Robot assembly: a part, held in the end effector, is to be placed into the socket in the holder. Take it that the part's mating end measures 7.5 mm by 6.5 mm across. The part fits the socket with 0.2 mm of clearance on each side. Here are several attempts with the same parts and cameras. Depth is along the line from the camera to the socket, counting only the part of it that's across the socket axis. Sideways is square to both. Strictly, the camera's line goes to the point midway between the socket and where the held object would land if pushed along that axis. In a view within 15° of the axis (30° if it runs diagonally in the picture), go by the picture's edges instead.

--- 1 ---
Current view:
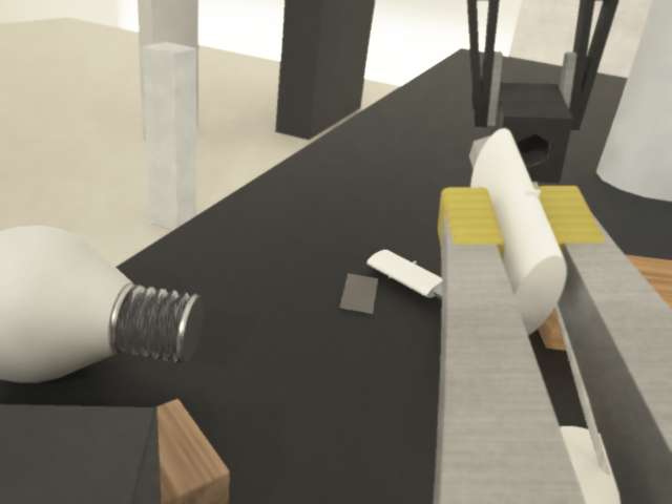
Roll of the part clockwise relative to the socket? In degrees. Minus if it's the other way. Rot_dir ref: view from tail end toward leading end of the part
9

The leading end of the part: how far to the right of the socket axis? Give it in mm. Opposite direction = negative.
-9.9

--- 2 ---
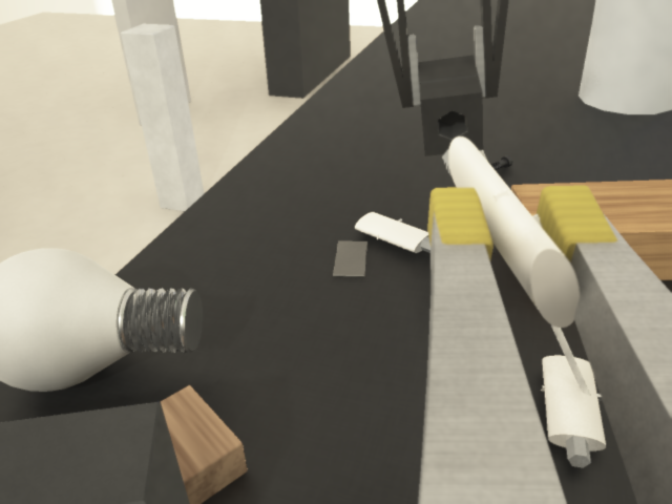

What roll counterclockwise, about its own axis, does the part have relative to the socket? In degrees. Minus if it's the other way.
15

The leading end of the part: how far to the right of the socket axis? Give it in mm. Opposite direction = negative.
0.1

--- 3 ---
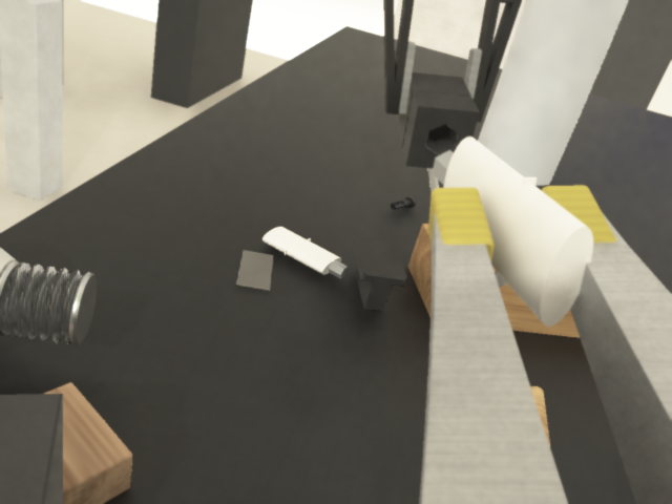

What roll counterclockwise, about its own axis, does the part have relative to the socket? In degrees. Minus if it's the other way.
-1

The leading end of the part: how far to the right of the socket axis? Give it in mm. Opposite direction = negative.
-0.8

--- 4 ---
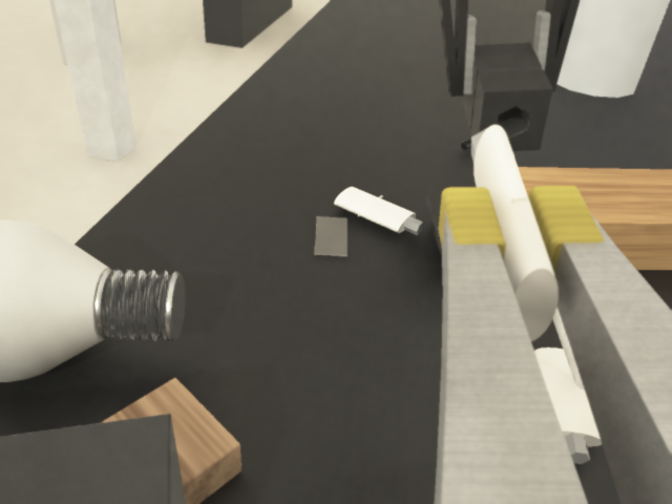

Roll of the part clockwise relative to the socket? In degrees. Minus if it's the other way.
-3

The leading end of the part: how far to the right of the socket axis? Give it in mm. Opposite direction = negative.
-6.9

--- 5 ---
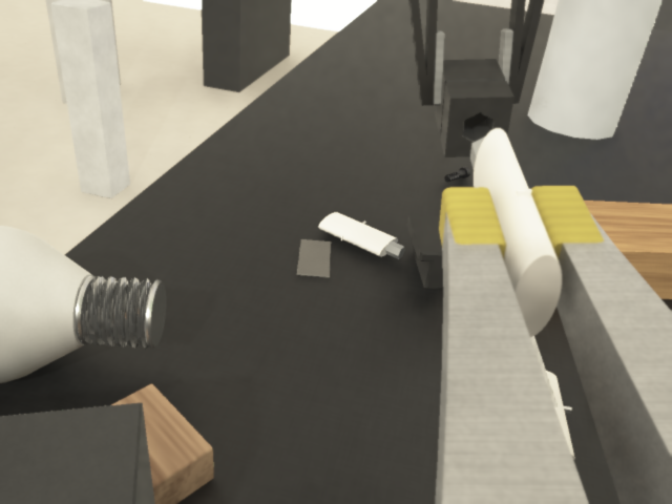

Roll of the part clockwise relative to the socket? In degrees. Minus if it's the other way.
0

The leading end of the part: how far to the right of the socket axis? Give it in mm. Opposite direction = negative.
0.0
